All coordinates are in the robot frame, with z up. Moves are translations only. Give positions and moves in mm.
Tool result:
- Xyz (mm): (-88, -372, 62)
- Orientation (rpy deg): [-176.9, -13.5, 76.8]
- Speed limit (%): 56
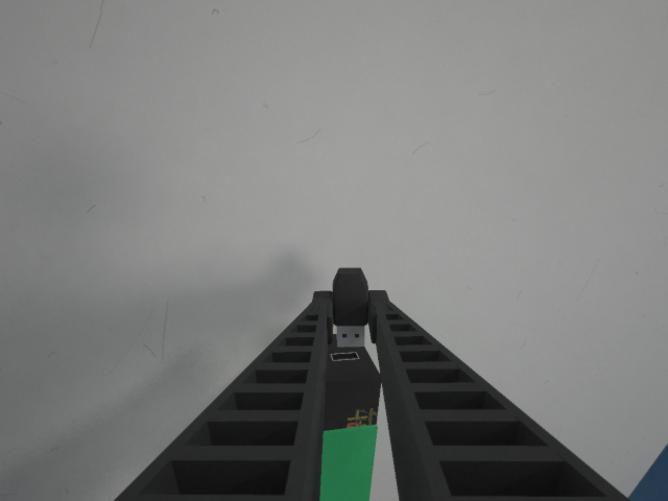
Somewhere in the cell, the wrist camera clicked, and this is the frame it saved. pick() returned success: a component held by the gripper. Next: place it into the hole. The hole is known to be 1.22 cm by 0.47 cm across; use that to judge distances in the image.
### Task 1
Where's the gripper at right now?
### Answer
(-88, -372, 62)
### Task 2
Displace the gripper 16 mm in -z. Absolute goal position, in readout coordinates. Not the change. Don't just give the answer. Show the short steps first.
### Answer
Now at (-88, -372, 62)
Move by (0, 0, -16)
x: -88 + 0 = -88
y: -372 + 0 = -372
z: 62 - 16 = 46
Answer: (-88, -372, 46)
